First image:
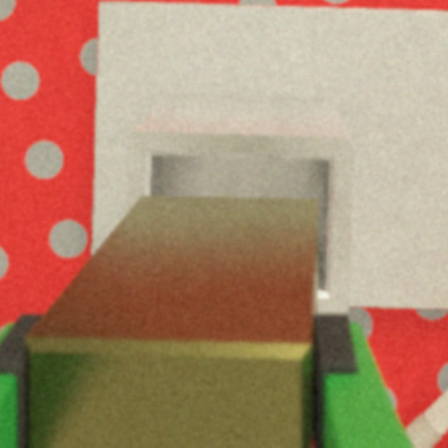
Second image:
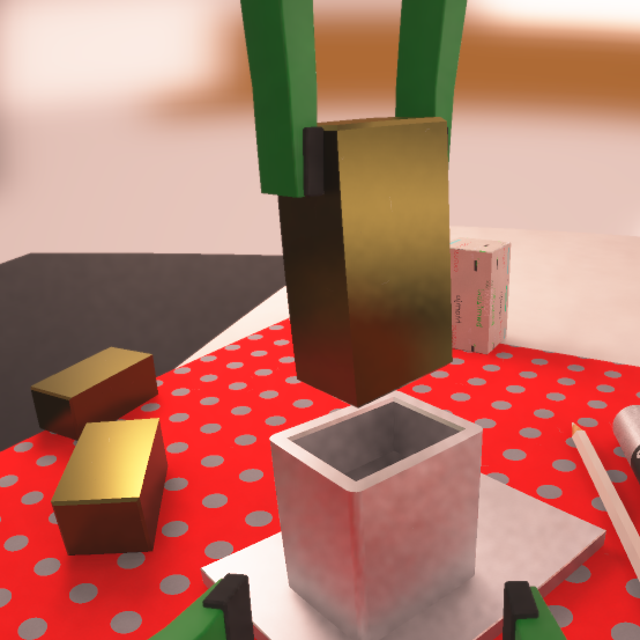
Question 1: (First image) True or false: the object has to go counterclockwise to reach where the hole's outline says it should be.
False.
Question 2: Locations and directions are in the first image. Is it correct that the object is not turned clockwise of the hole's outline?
Yes
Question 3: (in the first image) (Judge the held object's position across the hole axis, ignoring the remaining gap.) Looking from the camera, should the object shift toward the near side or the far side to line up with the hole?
Near side
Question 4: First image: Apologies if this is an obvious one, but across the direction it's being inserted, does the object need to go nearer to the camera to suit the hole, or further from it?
nearer
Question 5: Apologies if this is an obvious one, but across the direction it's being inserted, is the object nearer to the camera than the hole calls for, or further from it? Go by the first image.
further
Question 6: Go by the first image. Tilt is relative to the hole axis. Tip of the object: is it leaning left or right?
Right.
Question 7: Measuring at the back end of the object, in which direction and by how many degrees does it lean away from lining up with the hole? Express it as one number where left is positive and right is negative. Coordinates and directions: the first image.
+3°
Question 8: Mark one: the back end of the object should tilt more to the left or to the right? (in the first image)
right
